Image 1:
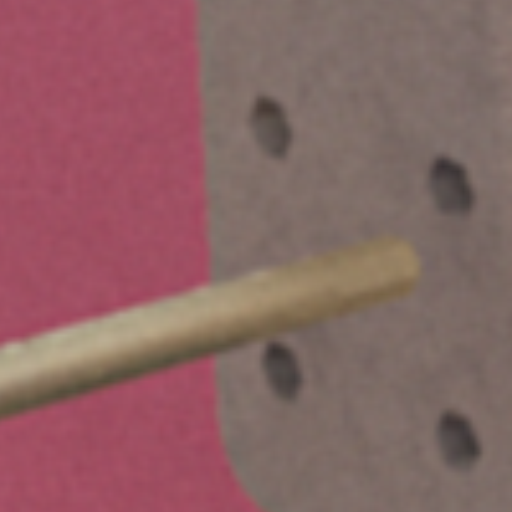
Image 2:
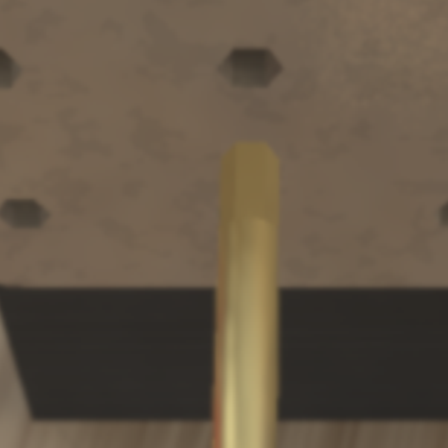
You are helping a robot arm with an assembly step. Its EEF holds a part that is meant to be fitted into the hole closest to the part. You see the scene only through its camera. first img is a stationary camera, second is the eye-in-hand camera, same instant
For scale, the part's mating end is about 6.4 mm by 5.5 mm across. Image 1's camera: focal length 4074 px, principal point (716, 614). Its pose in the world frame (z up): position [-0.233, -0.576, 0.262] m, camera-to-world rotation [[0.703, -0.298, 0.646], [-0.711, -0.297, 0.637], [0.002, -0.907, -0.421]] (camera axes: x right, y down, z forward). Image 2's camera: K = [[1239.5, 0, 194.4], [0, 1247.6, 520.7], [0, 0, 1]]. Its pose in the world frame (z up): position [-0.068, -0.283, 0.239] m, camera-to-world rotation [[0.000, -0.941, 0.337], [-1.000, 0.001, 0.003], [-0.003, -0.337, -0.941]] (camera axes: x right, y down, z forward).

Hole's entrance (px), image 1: (450, 190)
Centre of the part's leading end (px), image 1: (403, 263)
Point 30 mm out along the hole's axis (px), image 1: (212, 263)
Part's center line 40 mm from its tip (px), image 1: (68, 364)
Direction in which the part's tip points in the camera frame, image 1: [0.72, -0.29, 0.63]
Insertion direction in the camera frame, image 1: [0.70, -0.30, 0.65]
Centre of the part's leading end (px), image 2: (249, 155)
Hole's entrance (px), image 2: (250, 68)
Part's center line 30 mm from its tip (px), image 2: (245, 407)
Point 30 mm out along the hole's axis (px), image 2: (254, 320)
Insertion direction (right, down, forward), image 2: [0.00, -0.94, 0.34]
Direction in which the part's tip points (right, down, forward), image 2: [0.03, -0.94, 0.34]
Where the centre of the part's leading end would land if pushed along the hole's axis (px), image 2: (249, 105)
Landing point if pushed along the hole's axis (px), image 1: (453, 248)
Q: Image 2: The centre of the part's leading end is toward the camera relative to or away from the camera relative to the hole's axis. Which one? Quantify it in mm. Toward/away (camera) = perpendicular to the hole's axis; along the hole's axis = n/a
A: Away, 6 mm
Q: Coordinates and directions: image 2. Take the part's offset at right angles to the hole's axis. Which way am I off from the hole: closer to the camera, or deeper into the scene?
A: Deeper into the scene.
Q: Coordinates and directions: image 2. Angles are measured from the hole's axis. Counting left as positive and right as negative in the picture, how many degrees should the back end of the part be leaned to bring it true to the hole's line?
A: -2°
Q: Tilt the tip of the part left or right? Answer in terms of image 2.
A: Left
